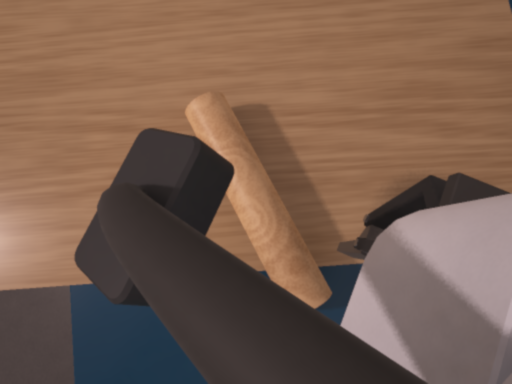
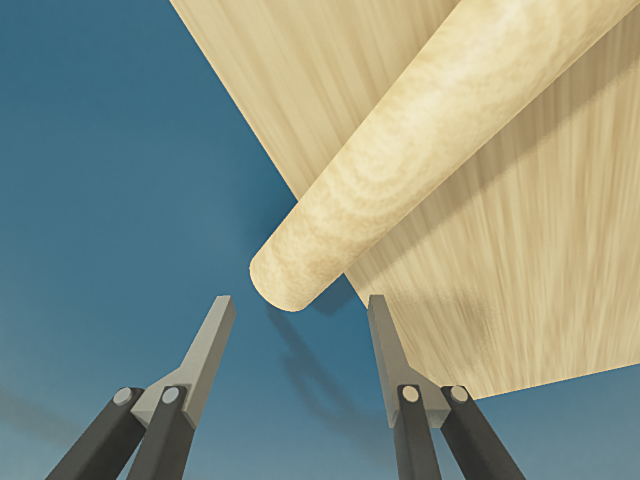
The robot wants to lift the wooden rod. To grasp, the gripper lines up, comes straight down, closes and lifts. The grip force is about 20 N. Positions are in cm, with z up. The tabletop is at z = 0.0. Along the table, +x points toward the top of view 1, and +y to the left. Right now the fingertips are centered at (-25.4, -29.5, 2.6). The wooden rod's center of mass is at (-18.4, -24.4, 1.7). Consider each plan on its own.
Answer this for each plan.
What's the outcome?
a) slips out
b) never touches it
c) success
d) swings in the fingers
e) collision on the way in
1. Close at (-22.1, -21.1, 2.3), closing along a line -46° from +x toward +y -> e
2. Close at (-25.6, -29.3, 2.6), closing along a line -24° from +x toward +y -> a
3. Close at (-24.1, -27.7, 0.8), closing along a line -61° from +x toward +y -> c
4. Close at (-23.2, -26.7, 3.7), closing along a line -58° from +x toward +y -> b
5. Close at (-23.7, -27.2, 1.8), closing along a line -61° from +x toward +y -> c
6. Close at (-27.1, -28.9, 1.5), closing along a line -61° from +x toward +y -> b
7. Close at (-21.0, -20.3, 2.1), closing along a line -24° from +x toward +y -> e
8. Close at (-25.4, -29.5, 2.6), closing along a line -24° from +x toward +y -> a
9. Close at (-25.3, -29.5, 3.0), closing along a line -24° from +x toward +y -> a
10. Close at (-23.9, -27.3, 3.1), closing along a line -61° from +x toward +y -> a
